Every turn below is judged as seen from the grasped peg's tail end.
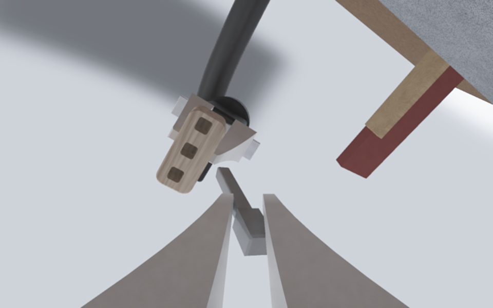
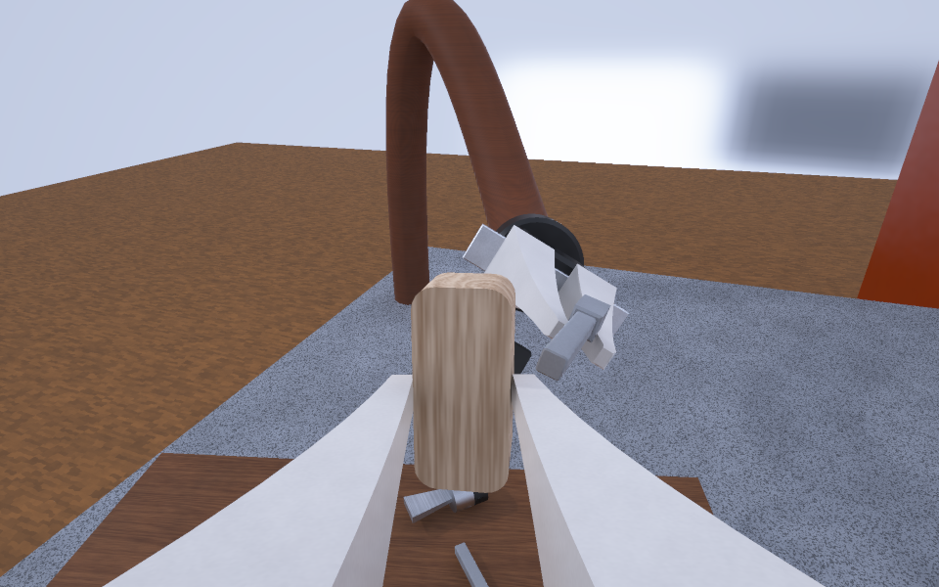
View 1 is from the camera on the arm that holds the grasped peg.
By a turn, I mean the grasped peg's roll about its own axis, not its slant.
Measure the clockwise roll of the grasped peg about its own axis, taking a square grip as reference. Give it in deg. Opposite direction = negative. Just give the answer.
14
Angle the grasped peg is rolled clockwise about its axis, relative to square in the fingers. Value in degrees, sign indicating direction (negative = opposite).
14
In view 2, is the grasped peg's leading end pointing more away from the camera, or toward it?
toward
